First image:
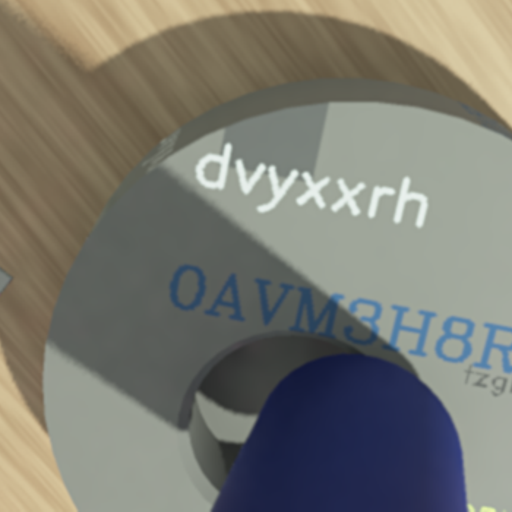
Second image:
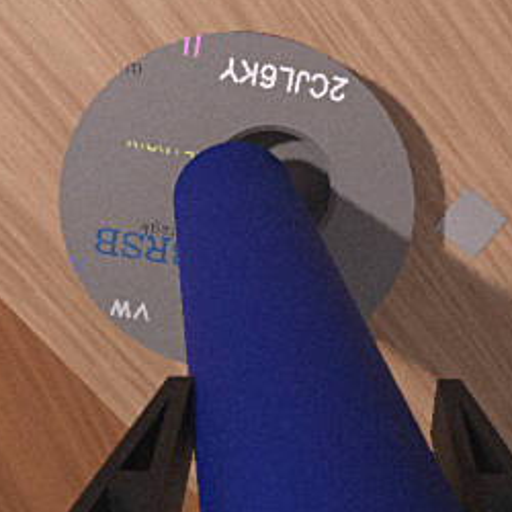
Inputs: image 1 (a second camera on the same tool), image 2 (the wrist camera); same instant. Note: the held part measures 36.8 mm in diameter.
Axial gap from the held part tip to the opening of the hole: 6.1 mm
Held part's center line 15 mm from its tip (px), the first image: (348, 494)
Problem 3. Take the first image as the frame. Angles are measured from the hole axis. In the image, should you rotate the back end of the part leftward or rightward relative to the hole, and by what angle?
Rightward, 9°
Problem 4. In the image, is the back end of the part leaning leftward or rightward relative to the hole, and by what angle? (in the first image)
Leftward, 9°
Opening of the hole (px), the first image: (291, 436)
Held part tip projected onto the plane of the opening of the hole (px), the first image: (352, 436)
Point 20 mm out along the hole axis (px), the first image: (295, 505)
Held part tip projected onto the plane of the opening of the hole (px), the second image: (235, 193)
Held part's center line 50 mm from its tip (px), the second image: (258, 280)
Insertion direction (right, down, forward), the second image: [-0.06, -0.23, 0.97]
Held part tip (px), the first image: (355, 455)
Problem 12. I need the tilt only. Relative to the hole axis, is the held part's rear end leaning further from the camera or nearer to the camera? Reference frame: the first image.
Nearer
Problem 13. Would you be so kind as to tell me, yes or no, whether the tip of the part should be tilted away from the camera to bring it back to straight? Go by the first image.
No
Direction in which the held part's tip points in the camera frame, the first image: [0.25, -0.05, 0.97]
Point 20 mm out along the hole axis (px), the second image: (269, 208)
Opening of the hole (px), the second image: (271, 191)
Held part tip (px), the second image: (234, 197)
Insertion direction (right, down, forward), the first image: [0.07, -0.21, 0.97]
